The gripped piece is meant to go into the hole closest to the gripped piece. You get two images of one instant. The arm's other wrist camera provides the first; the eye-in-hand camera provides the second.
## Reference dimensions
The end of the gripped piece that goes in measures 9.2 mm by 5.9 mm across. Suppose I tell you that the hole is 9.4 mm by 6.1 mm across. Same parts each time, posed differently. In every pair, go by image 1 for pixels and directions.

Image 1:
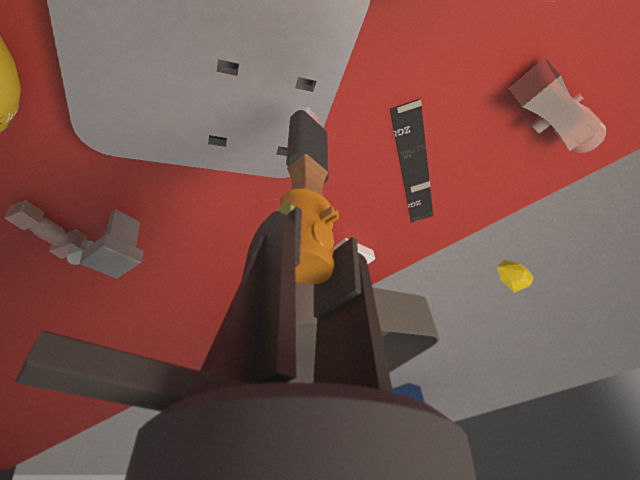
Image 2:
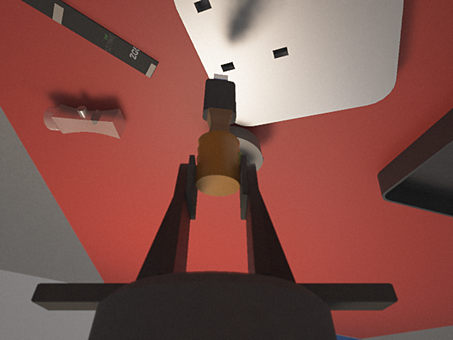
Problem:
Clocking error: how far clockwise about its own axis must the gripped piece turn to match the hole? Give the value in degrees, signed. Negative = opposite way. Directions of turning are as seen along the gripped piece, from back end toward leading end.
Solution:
-29.5
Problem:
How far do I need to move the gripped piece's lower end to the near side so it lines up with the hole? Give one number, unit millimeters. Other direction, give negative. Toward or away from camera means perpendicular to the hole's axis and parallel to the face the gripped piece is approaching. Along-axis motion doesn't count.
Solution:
4.3
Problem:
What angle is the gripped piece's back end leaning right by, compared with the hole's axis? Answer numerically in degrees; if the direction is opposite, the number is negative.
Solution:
-7.3
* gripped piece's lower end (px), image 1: [309, 116]
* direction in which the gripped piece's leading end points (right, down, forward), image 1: [0.00, -0.77, 0.64]
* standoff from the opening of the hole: 19.0 mm

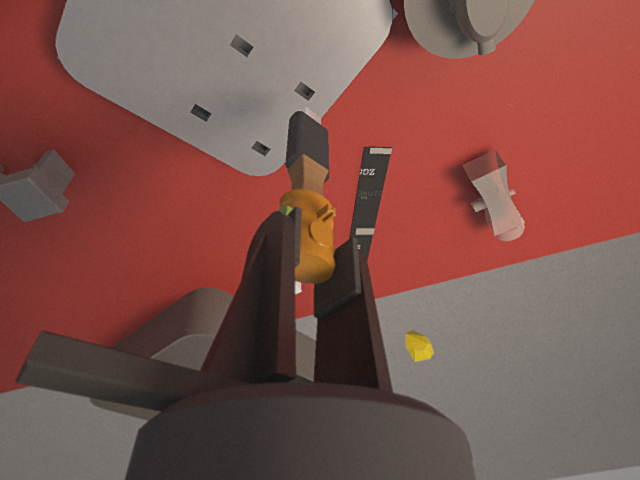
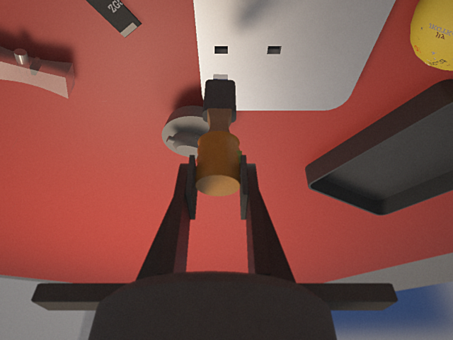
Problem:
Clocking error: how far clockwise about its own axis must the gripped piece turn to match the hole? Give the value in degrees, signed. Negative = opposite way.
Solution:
-1.6
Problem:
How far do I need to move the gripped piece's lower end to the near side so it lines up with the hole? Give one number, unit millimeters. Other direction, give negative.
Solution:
-1.0
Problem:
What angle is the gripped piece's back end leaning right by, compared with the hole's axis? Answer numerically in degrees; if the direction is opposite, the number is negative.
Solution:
-4.1
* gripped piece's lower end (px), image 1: [309, 116]
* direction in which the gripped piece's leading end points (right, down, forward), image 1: [0.00, -0.77, 0.64]
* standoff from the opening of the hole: 28.3 mm

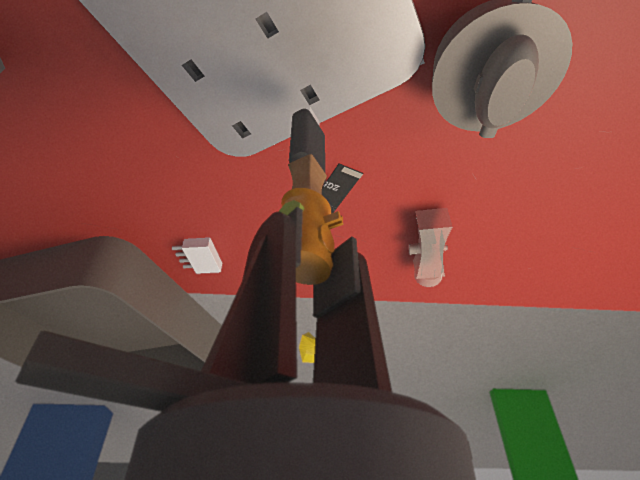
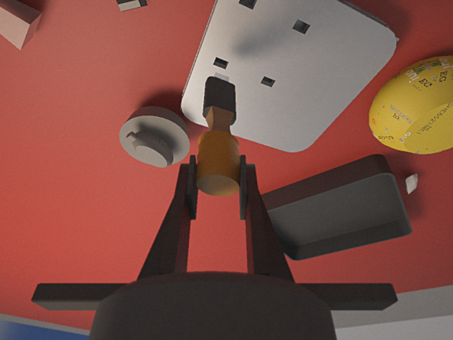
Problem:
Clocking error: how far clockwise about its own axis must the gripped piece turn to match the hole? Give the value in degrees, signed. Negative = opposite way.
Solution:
0.0
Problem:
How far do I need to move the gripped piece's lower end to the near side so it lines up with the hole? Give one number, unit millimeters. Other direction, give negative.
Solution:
0.0
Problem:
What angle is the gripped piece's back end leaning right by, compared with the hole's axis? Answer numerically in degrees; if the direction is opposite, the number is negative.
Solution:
0.1
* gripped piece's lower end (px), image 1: [309, 116]
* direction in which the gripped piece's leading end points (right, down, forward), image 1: [0.00, -0.77, 0.64]
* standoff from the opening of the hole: 18.4 mm

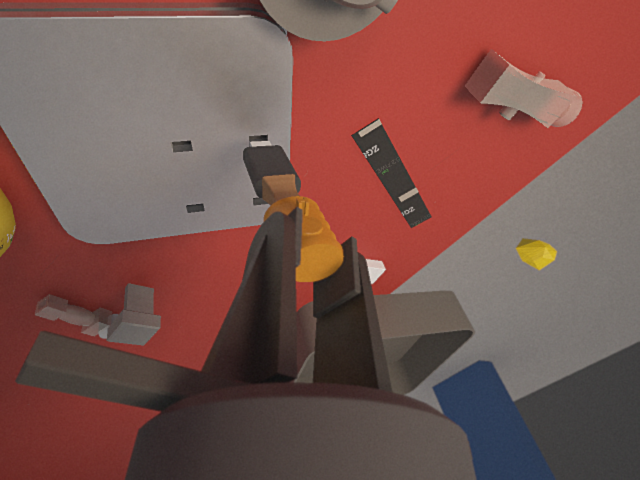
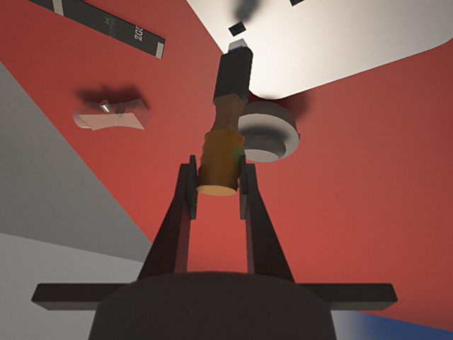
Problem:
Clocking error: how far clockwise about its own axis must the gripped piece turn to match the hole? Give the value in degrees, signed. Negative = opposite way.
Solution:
-3.6
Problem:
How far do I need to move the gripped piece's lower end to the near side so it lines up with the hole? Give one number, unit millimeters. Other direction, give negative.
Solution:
-3.6
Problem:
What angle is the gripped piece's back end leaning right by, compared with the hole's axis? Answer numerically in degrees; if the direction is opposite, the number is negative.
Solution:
5.2
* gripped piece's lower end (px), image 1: [259, 146]
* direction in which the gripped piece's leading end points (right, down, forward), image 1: [-0.31, -0.60, 0.73]
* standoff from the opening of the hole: 9.8 mm
